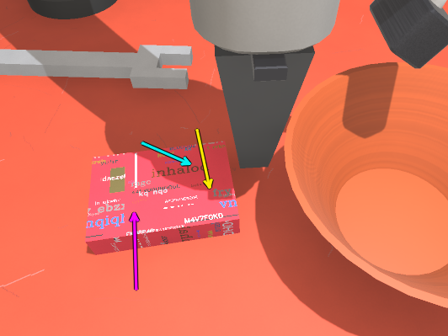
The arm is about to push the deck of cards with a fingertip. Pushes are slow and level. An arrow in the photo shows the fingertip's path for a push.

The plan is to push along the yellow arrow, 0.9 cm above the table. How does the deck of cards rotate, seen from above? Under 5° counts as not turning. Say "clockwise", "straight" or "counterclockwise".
clockwise
